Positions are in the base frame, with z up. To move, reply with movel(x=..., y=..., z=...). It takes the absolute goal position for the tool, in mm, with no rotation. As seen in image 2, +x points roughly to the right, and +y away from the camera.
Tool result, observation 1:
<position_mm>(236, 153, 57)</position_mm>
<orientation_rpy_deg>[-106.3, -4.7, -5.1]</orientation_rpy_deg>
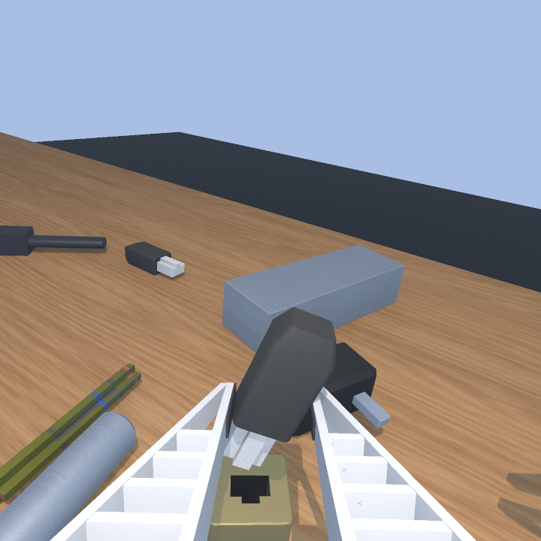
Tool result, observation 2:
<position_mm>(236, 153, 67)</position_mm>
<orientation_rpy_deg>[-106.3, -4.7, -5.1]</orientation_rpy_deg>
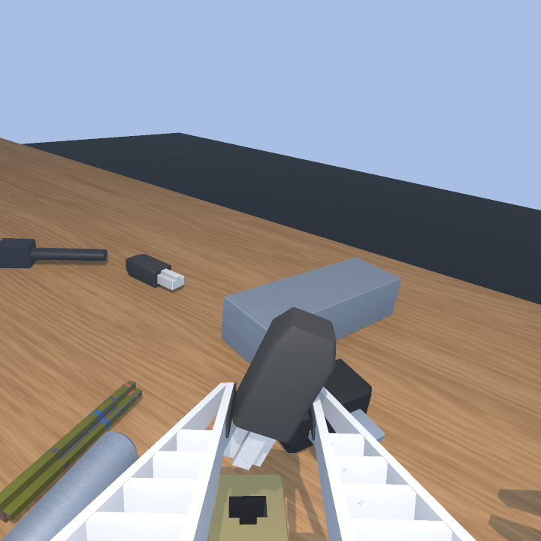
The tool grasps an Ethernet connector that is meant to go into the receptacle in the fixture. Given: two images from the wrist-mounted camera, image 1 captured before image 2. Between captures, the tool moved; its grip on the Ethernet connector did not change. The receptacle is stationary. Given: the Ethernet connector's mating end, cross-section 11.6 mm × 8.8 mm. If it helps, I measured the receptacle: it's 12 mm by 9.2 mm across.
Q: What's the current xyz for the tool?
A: (236, 153, 67)

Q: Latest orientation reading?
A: [-106.3, -4.7, -5.1]

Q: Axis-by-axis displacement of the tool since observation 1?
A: (0, 0, 10)
